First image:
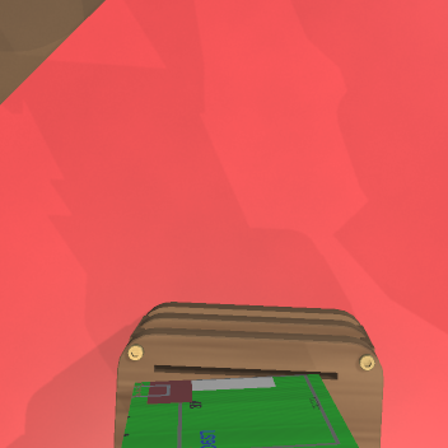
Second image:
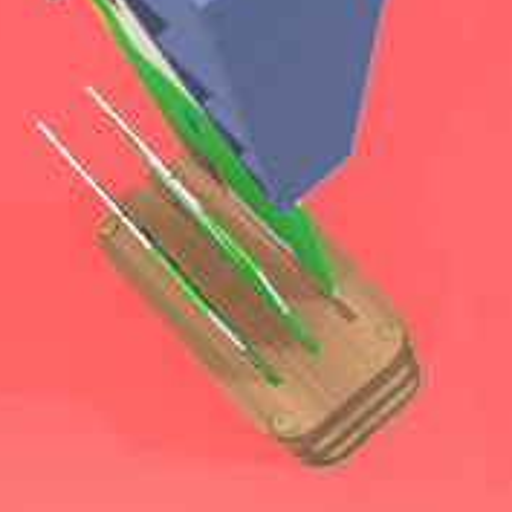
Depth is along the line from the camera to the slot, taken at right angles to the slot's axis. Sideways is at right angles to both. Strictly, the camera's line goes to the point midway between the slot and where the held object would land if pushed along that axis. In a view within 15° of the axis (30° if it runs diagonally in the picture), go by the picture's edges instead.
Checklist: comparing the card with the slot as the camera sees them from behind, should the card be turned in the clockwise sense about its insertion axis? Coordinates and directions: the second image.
Yes

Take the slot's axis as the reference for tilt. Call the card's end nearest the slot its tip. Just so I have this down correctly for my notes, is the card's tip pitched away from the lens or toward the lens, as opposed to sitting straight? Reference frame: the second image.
Away

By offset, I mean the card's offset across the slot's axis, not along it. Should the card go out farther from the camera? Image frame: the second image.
No

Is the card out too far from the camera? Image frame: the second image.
Yes

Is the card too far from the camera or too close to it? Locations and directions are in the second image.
Too far from the camera, by 4.9 mm.

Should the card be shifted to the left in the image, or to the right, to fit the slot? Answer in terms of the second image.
It should be shifted to the right.

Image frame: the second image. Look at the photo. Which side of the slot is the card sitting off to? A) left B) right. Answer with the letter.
A
